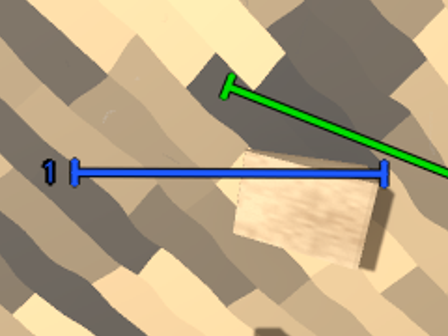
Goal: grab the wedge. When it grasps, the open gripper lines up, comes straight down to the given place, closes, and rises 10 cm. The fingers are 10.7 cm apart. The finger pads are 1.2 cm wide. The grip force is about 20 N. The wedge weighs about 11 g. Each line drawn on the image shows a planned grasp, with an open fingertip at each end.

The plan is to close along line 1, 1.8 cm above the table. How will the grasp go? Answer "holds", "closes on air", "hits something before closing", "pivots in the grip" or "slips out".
slips out
